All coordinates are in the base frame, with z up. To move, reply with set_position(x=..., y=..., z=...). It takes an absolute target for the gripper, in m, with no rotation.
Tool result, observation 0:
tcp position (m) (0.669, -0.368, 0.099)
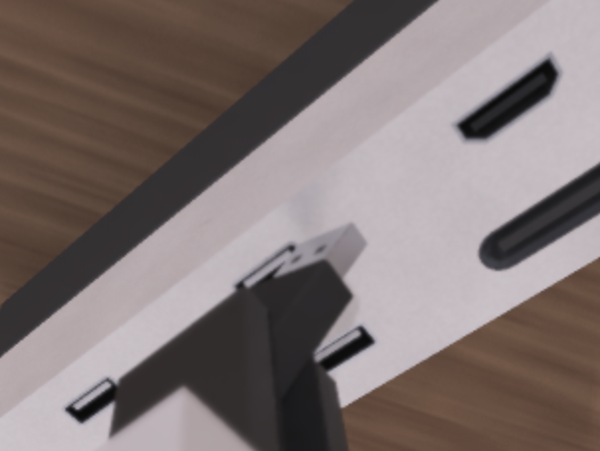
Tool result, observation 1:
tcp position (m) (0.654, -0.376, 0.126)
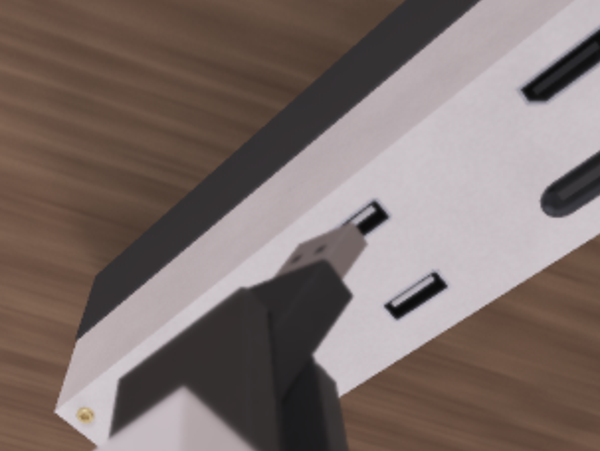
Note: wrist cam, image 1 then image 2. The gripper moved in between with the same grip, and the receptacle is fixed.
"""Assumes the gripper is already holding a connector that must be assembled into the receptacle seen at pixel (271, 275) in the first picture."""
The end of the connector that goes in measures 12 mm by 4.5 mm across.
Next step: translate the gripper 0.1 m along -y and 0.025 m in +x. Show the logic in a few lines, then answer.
Now at (0.654, -0.376, 0.126)
Move by (0.025, -0.100, 0.000)
x: 0.654 + 0.025 = 0.679
y: -0.376 - 0.100 = -0.476
z: 0.126 + 0.000 = 0.126
Answer: set_position(x=0.679, y=-0.476, z=0.126)
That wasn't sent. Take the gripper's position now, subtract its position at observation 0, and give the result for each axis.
(-0.015, -0.008, 0.027)
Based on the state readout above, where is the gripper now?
(0.654, -0.376, 0.126)
